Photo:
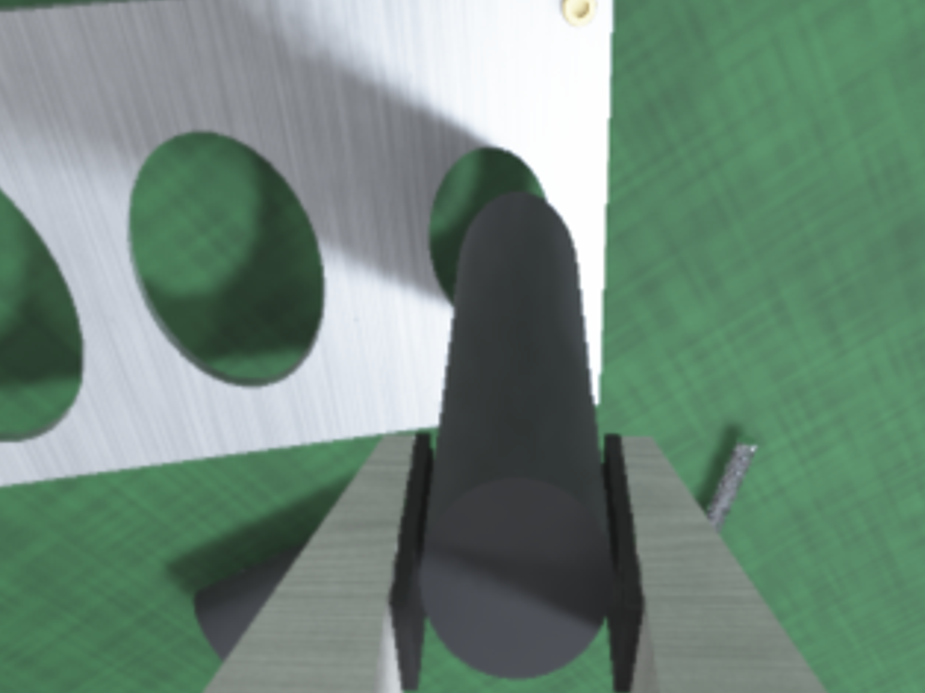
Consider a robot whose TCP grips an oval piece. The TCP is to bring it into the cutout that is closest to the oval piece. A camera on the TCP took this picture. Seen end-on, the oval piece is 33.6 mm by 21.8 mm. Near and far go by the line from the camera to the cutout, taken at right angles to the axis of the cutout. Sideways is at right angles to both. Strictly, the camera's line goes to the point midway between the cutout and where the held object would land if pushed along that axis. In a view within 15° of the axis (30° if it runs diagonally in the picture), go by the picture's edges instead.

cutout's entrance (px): [491, 242]
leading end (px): [518, 283]
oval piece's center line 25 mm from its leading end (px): [518, 361]
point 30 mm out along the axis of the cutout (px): [523, 321]
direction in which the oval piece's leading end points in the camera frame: [0.02, -0.64, 0.77]
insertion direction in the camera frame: [-0.18, -0.61, 0.77]
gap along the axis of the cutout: 10.7 mm
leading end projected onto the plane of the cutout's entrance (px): [507, 257]
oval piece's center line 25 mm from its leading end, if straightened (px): [549, 356]
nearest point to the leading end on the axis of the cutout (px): [502, 267]

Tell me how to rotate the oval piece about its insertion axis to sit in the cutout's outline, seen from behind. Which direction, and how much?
Counterclockwise, 2 degrees

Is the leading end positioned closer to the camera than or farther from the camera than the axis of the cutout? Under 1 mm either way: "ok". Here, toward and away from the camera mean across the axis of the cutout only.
farther

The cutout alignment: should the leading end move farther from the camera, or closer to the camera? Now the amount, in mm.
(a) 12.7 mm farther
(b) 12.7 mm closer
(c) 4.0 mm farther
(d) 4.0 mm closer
d

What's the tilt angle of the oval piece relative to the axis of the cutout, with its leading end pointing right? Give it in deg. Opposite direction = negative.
11
